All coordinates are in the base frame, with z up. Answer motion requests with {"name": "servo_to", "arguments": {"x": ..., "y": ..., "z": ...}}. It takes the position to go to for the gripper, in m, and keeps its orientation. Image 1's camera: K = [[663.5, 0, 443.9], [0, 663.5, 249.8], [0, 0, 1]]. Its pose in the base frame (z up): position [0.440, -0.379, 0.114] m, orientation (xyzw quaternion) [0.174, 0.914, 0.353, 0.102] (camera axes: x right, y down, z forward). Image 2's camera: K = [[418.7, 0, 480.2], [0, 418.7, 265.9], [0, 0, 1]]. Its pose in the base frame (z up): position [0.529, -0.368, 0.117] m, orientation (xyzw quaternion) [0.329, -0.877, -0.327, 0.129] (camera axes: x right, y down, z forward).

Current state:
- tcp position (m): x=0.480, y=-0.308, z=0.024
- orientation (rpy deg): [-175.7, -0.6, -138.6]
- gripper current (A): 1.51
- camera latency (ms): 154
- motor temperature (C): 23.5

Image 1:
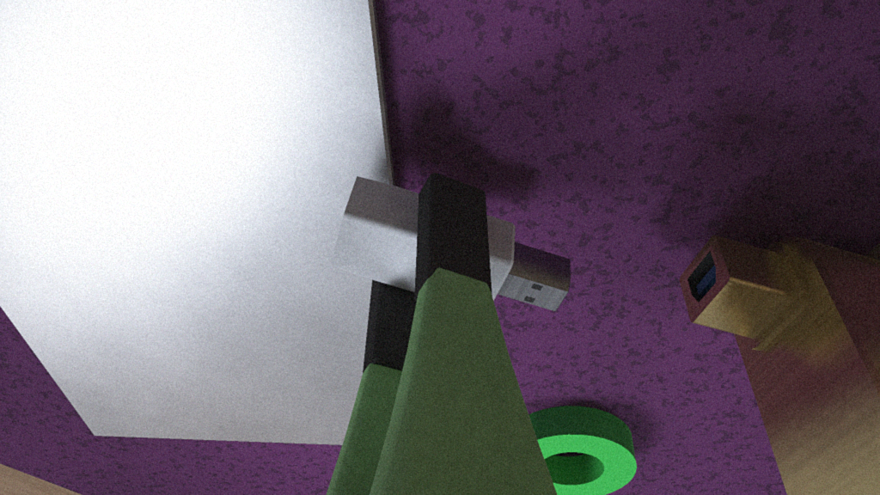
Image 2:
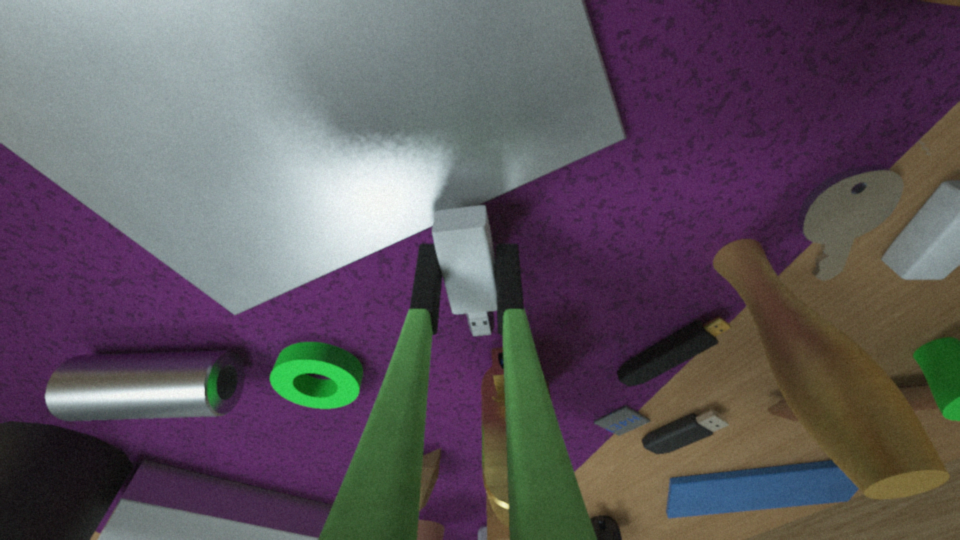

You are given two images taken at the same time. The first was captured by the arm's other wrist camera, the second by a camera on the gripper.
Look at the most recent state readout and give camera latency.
154 ms

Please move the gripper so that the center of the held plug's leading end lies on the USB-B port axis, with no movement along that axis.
{"name": "servo_to", "arguments": {"x": 0.476, "y": -0.313, "z": 0.018}}

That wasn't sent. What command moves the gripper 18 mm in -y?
{"name": "servo_to", "arguments": {"x": 0.480, "y": -0.326, "z": 0.024}}
